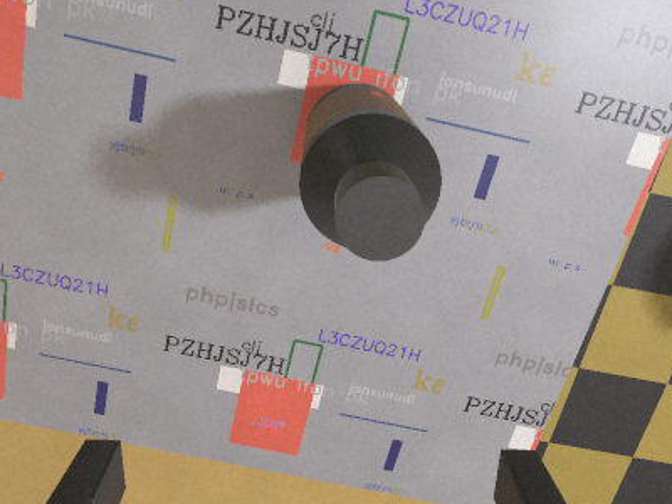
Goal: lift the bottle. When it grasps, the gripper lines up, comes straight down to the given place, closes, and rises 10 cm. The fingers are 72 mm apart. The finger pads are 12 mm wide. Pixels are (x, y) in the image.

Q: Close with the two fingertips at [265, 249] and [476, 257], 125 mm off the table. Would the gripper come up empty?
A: Yes
